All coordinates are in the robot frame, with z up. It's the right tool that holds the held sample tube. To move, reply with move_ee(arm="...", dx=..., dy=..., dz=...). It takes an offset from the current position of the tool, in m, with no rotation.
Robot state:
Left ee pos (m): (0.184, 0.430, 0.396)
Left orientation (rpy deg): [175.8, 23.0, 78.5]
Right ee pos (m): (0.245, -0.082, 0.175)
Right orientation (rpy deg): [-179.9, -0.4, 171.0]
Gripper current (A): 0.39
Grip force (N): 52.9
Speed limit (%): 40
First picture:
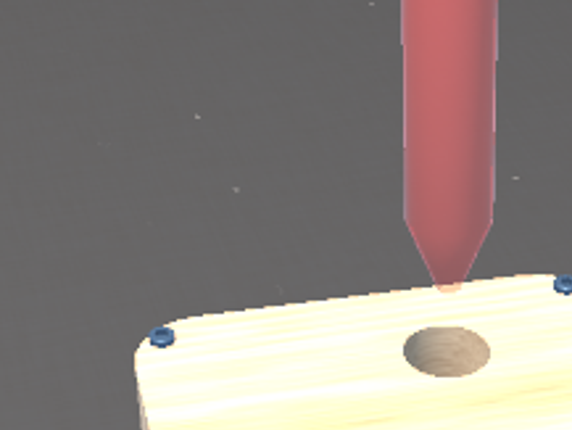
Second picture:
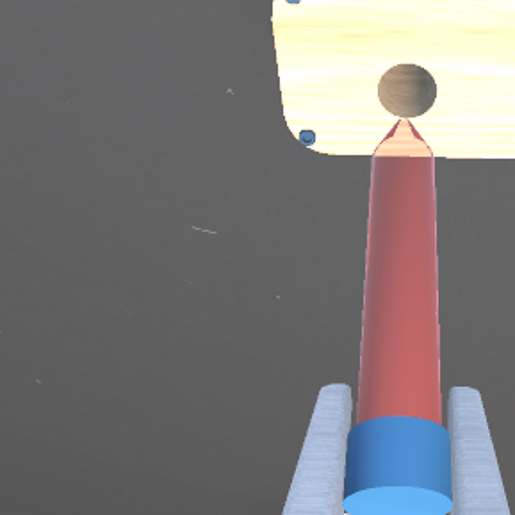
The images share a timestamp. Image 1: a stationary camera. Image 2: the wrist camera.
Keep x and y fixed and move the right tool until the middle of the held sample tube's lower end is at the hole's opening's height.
move_ee(arm="right", dx=0.000, dy=0.000, dz=-0.011)
